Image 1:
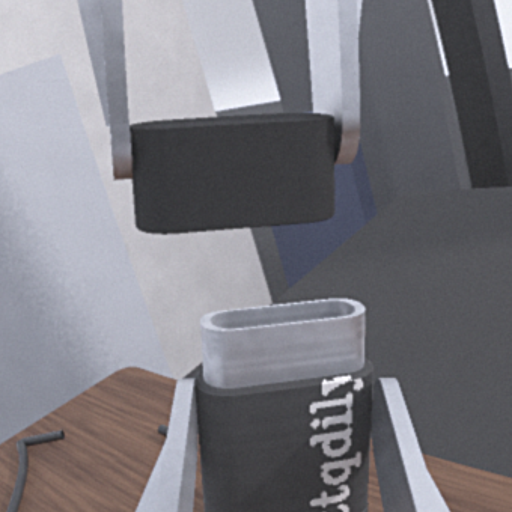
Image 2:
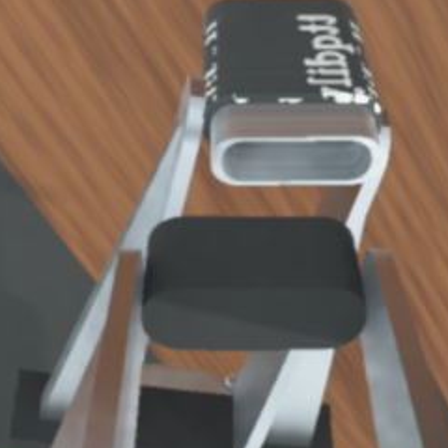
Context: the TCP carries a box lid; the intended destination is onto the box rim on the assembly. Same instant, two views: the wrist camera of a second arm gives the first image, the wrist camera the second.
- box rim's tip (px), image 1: [283, 314]
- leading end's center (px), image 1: [235, 219]
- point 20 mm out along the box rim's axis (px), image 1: [281, 195]
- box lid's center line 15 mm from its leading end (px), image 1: [232, 122]
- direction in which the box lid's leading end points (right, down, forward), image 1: [0.03, 0.95, 0.31]
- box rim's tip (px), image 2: [297, 161]
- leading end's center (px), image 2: [251, 246]
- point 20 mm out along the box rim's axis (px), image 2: [306, 242]
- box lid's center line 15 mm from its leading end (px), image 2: [254, 318]
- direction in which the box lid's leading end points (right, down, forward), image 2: [0.01, -0.56, 0.83]
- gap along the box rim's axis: 17.5 mm
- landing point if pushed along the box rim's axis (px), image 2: [247, 176]
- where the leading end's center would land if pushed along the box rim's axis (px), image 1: [240, 325]
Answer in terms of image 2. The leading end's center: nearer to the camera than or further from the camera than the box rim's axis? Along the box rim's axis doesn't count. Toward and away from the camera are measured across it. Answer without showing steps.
further
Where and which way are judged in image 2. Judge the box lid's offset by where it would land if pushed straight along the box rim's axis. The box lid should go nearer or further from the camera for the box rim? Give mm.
Nearer, 2.1 mm.
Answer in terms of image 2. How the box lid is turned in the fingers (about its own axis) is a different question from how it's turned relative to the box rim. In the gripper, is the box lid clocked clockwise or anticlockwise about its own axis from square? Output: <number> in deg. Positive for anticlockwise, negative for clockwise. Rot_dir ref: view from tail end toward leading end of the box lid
0
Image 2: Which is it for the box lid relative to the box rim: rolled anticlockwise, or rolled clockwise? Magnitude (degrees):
clockwise, 1°
